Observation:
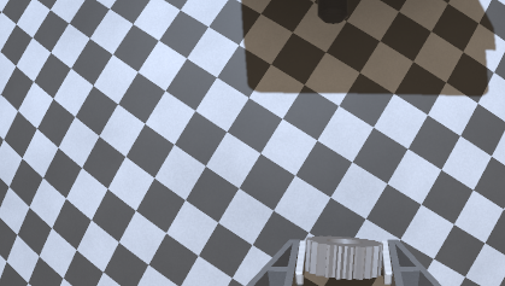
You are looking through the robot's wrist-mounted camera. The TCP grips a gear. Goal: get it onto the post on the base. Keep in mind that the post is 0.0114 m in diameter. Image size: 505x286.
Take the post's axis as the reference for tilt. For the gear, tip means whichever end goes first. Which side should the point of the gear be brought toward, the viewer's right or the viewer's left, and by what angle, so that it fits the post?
The viewer's left, 4°
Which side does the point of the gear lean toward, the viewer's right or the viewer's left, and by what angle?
The viewer's right, 4°
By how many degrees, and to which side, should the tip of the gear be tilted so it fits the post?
4° to the left
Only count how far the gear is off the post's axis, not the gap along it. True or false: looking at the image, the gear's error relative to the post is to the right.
True
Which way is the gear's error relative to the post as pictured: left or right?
Right
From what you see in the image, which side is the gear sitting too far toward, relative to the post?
The right
